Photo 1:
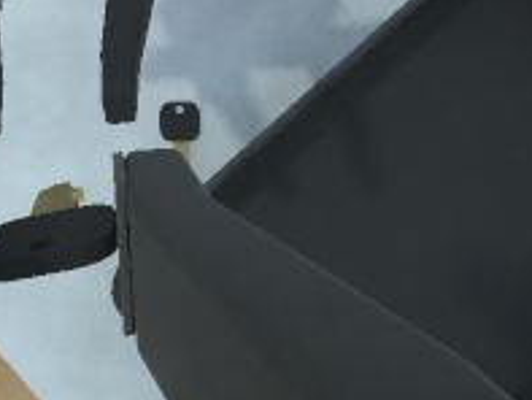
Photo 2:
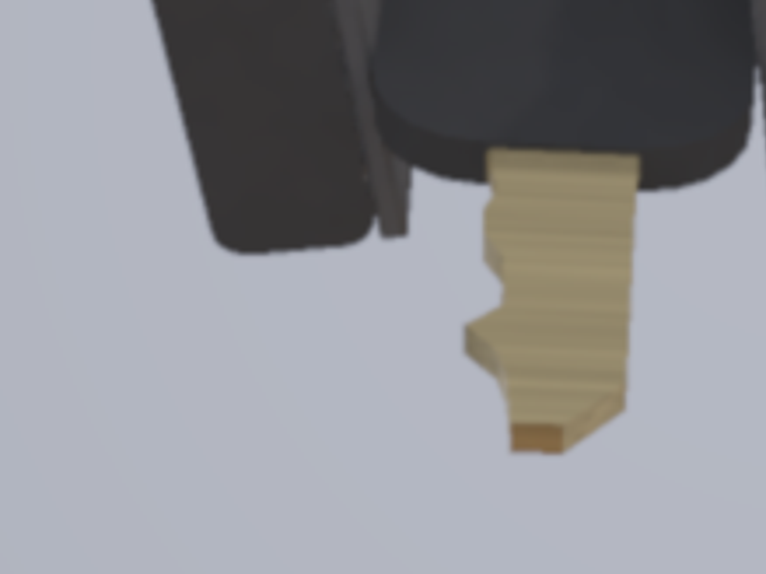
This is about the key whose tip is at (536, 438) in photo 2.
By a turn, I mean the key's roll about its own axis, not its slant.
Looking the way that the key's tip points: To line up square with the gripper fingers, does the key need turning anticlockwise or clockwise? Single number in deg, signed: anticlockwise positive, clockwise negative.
-8
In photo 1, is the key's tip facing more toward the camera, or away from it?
away
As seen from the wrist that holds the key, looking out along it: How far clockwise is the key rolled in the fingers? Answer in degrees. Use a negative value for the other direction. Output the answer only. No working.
-8
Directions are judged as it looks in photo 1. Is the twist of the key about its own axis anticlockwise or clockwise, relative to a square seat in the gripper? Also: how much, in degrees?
anticlockwise, 8 degrees
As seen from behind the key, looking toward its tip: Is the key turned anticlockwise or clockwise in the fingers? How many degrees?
anticlockwise, 8 degrees
